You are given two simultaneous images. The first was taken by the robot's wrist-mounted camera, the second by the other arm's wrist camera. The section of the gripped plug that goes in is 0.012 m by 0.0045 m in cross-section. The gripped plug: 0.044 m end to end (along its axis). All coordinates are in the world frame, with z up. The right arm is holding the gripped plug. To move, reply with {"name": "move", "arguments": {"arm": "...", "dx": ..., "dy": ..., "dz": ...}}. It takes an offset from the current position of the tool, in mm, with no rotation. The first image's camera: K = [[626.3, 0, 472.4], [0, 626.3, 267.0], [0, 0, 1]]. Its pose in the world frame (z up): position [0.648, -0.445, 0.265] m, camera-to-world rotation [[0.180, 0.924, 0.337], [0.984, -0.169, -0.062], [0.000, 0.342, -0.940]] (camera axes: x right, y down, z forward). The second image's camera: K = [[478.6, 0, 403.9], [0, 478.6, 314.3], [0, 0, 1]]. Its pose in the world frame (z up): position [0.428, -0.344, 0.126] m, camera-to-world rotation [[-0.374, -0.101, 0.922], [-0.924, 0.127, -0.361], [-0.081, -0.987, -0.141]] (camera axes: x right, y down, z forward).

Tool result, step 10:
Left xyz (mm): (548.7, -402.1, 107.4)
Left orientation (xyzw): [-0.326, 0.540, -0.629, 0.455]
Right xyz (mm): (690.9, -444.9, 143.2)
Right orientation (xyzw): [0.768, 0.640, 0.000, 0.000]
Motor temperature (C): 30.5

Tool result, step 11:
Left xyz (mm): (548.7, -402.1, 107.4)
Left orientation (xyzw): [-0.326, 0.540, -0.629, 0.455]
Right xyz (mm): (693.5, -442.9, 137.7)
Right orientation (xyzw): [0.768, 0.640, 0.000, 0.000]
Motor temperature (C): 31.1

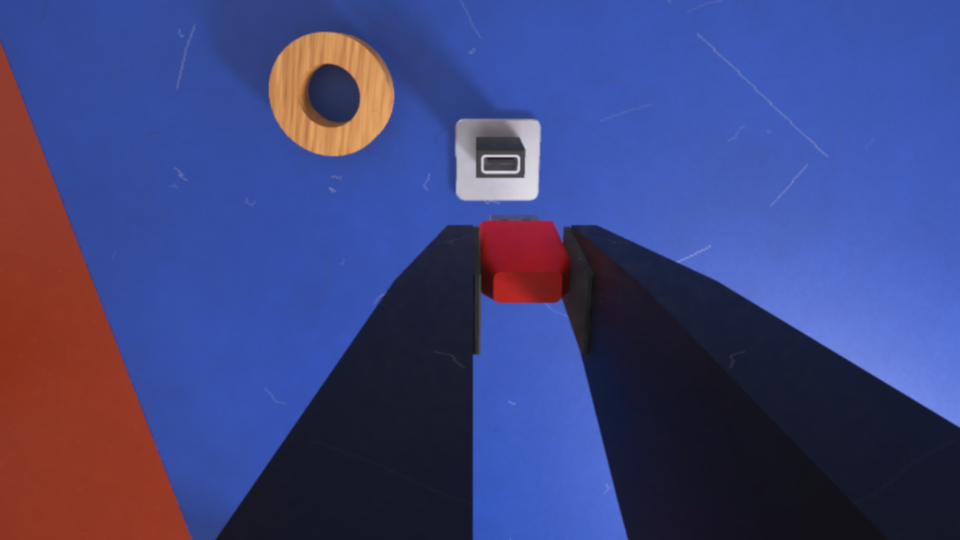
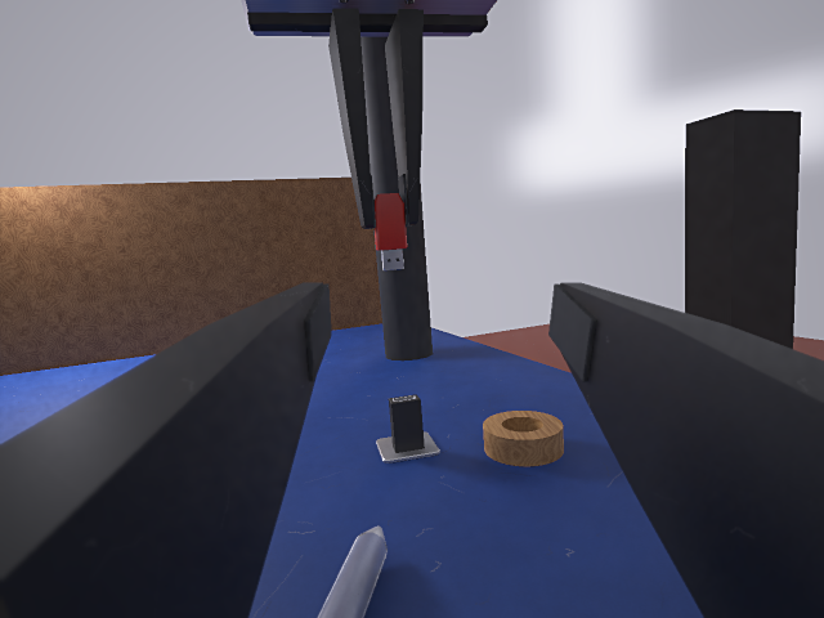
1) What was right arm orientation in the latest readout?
[0.768, 0.640, 0.000, 0.000]
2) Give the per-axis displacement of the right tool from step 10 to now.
(2.6, 2.0, -5.5)
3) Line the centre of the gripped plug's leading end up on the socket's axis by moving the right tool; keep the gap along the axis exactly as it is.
{"name": "move", "arguments": {"arm": "right", "dx": -0.2, "dy": 0.0, "dz": 0.0}}
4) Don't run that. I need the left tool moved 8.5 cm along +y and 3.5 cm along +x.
{"name": "move", "arguments": {"arm": "left", "dx": 35.0, "dy": 85.0, "dz": 0.0}}
